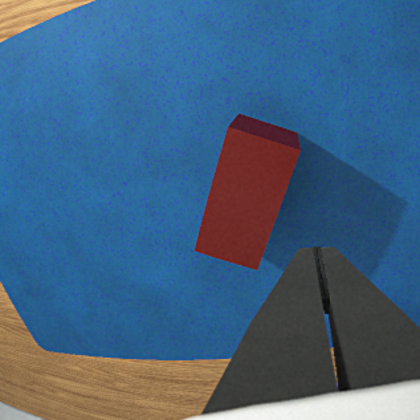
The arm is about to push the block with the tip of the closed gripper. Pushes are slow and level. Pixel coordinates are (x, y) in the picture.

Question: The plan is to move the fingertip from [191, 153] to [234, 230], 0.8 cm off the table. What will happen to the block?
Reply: It slides, and turns counterclockwise by about 35° (seen from above).

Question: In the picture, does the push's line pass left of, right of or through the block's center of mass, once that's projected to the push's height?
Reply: Left of it

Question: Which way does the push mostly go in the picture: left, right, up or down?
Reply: down
